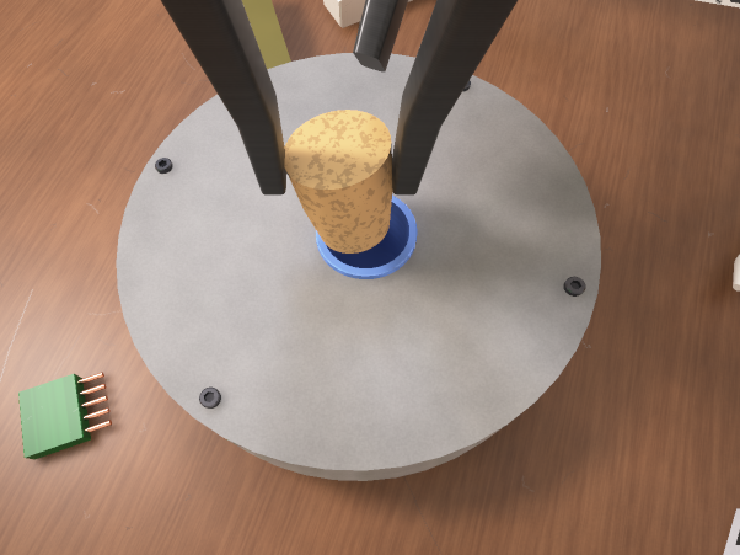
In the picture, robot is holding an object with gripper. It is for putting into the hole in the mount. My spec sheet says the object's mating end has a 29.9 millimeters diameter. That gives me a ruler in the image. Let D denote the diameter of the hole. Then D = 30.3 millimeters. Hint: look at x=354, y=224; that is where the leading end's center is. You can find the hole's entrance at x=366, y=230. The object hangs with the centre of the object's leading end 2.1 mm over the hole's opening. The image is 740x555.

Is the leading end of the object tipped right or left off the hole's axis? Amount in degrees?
right, 7.1°
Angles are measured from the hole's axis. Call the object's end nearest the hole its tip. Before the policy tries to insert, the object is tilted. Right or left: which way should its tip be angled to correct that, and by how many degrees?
Left, 7.1 degrees
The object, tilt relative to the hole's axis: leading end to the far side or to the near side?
near side
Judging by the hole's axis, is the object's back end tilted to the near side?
no
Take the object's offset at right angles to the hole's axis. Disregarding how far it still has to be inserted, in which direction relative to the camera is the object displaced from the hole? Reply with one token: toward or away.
away
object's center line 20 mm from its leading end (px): x=344, y=183
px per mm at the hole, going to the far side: 2.4
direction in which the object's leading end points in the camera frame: [0.18, 0.47, 0.86]
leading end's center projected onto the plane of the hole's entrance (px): x=354, y=227
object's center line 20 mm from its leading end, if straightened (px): x=352, y=187
